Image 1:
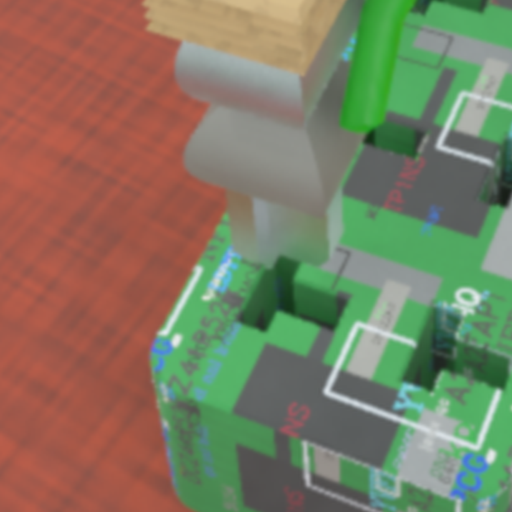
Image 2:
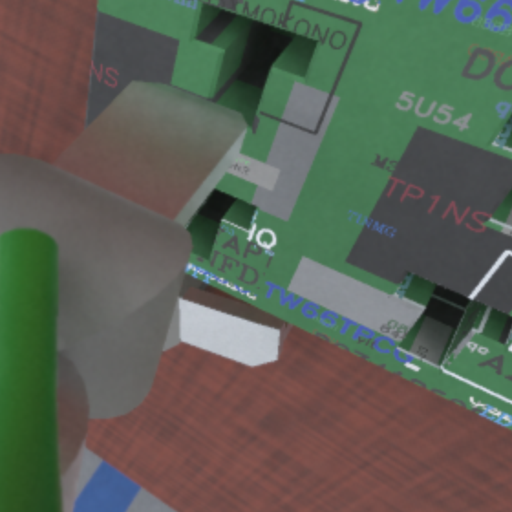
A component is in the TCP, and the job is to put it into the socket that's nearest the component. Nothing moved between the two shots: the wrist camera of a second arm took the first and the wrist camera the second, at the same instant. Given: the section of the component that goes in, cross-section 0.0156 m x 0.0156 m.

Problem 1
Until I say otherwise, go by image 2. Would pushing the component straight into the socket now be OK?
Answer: Yes. It's lined up and straight, so slide it straight in.
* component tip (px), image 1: (294, 248)
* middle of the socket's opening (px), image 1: (298, 298)
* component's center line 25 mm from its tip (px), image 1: (288, 156)
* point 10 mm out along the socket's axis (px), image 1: (296, 265)
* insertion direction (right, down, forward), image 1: [0.08, 0.73, 0.68]
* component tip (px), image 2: (194, 131)
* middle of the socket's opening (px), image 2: (241, 75)
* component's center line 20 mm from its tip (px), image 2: (119, 219)
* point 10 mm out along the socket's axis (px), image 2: (210, 111)
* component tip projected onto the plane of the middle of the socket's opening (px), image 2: (241, 74)
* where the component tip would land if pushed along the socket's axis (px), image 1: (298, 298)
